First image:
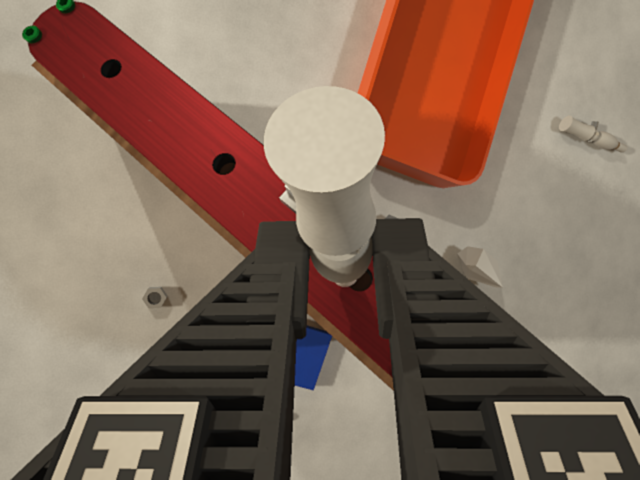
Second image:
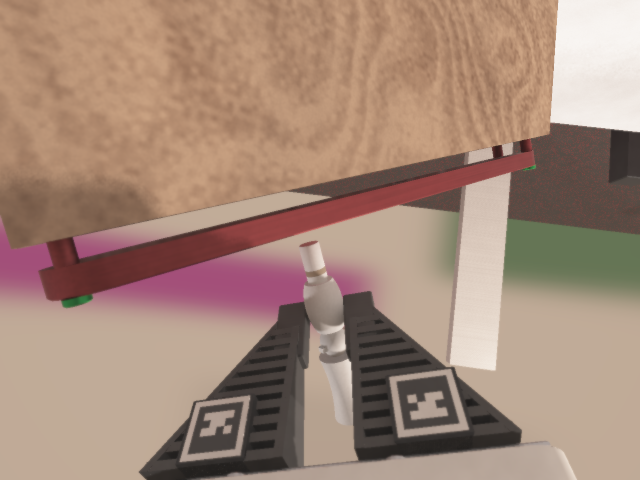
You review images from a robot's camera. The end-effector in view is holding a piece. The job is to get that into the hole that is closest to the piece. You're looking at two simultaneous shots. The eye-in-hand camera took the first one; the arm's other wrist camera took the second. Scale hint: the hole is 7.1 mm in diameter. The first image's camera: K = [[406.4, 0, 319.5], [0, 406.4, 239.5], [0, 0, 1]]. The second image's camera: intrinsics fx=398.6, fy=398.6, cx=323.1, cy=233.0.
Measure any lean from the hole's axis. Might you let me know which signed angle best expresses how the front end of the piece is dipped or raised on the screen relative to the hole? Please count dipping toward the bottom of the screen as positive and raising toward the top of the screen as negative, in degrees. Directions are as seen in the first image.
+4°
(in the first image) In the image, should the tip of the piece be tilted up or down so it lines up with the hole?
up
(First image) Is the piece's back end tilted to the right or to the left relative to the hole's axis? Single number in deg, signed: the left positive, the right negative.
+1
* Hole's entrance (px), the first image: [359, 278]
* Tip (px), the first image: [344, 273]
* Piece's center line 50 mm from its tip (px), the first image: [331, 190]
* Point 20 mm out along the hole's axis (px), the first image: [361, 264]
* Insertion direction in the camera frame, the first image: [0.07, 0.24, 0.97]
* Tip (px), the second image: [308, 243]
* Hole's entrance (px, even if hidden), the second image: [293, 230]
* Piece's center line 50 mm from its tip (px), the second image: [344, 379]
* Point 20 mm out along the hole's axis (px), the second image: [306, 289]
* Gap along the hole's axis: 5.3 mm
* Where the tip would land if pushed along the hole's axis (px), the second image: [305, 228]
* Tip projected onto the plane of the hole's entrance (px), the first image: [345, 277]
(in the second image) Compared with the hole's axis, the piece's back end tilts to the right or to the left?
Right
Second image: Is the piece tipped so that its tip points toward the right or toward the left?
Its tip points toward the left.
